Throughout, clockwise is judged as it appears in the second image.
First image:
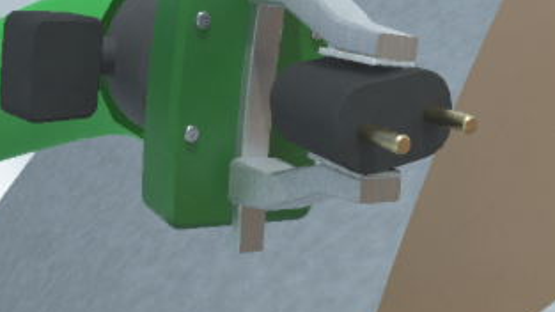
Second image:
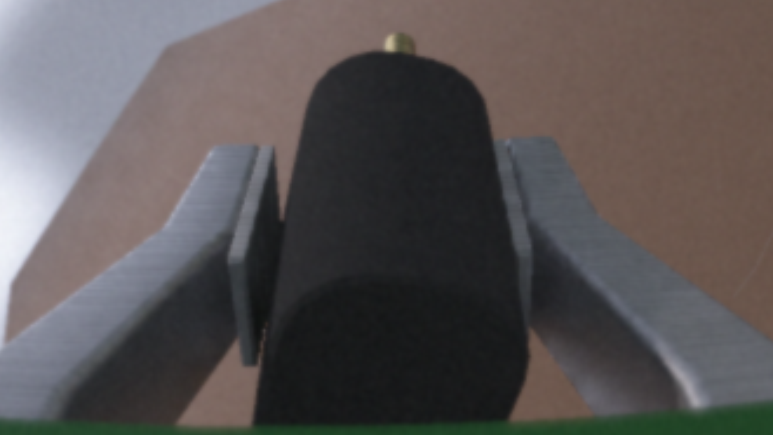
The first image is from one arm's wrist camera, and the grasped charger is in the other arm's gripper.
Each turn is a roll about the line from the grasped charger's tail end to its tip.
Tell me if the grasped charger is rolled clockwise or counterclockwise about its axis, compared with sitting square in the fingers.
Clockwise

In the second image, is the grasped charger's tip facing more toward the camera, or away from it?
Away
